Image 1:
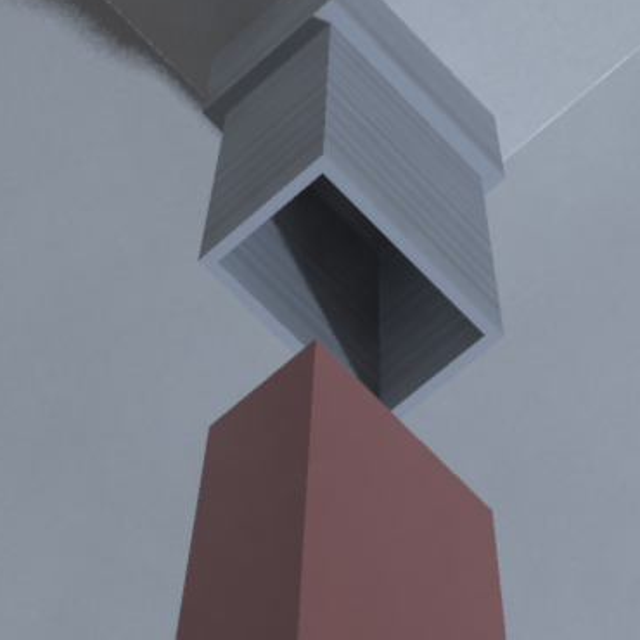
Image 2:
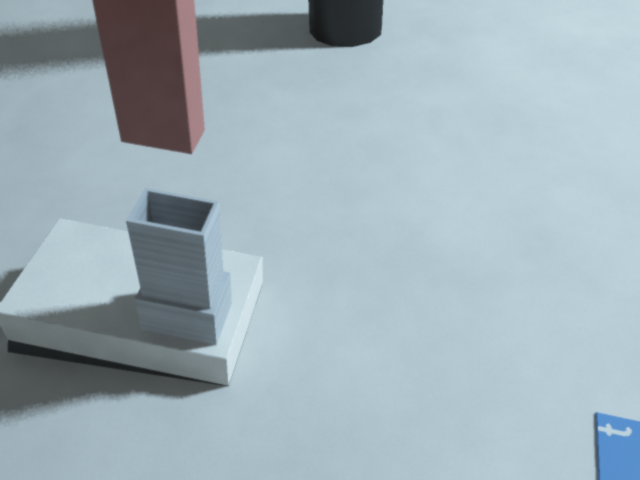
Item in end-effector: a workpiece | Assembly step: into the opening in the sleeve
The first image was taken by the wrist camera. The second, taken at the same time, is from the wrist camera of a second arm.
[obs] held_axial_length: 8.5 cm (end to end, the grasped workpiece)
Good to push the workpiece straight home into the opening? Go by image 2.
Yes. It's lined up and straight, so push it straight in.

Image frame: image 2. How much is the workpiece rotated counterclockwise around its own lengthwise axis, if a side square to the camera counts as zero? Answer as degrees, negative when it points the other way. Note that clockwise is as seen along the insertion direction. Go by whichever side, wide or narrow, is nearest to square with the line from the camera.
-25
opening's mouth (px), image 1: (352, 298)
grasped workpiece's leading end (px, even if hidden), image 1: (351, 462)
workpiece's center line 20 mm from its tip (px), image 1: (348, 615)
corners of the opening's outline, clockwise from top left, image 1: (217, 261), (322, 172), (485, 335), (380, 419)
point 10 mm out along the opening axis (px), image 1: (351, 349)
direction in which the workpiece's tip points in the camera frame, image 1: [0.01, -0.30, 0.95]
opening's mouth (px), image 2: (173, 210)
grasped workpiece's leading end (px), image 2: (164, 138)
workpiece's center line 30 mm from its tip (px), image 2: (150, 44)
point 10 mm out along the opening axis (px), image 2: (170, 187)
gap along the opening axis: 29.1 mm
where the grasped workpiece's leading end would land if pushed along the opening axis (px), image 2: (173, 210)
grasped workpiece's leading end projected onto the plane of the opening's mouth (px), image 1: (354, 297)
